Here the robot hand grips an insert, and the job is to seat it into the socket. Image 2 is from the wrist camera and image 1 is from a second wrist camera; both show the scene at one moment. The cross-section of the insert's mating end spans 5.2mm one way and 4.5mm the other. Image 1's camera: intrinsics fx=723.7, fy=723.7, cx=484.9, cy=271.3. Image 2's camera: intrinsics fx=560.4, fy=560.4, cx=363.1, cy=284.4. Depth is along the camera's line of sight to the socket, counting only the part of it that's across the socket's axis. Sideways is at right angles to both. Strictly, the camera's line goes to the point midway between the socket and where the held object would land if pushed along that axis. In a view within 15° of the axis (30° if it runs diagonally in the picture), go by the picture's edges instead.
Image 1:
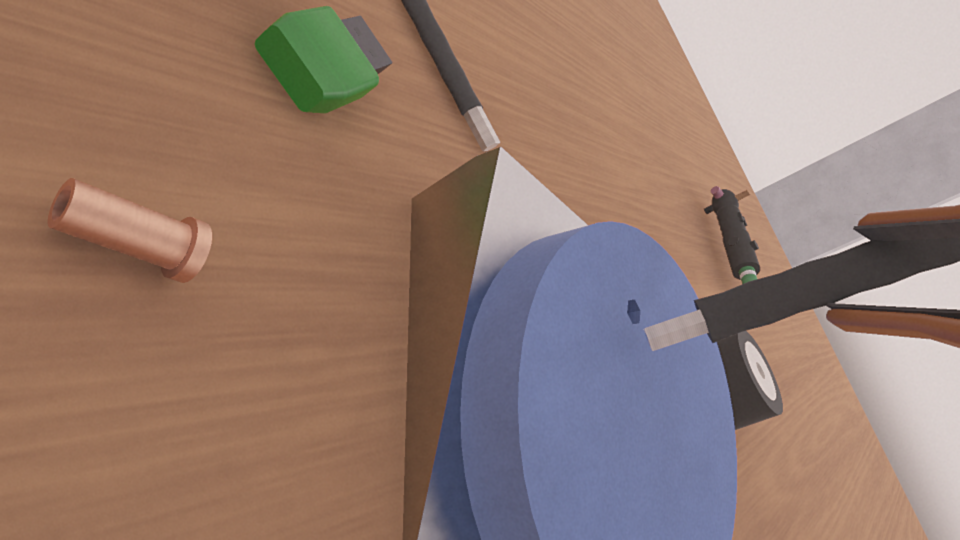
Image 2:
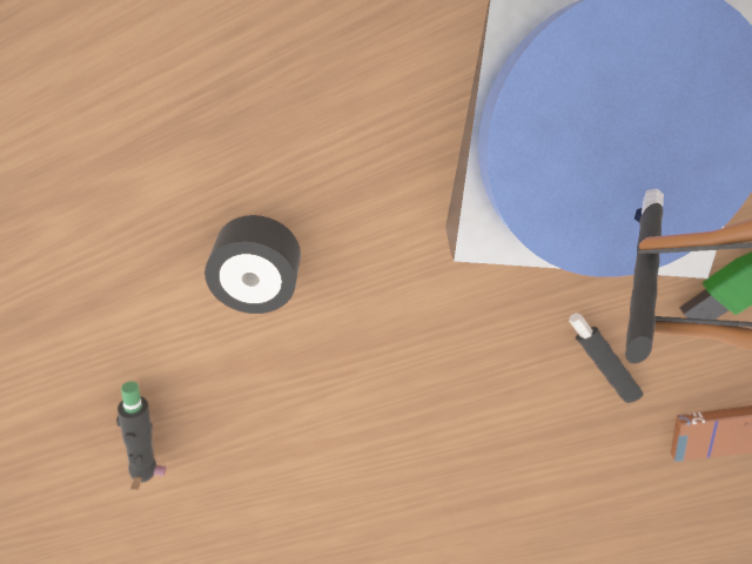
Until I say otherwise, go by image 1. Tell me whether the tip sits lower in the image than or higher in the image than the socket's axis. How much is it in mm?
Lower, 5.7 mm
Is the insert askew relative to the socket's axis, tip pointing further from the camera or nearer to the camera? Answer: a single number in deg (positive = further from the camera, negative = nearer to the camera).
-32
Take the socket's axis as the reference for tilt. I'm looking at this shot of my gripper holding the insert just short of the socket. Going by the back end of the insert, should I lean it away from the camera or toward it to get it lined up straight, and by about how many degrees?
Toward the camera, 32°
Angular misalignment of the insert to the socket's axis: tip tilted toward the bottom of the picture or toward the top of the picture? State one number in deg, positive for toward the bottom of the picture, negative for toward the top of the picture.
10
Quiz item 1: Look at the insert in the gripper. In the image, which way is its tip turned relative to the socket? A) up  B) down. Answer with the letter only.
B
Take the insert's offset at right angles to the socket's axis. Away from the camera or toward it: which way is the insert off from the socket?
toward
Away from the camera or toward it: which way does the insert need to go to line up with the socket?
away
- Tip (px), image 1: [647, 339]
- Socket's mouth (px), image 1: [633, 311]
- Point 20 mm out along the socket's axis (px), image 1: [732, 294]
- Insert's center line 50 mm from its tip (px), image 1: [915, 250]
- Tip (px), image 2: [653, 195]
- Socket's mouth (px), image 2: [643, 214]
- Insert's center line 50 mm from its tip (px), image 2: [641, 319]
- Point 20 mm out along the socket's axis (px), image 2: [680, 234]
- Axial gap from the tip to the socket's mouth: 3.4 mm
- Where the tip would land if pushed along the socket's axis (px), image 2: [647, 193]
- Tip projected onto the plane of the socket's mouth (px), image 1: [632, 342]
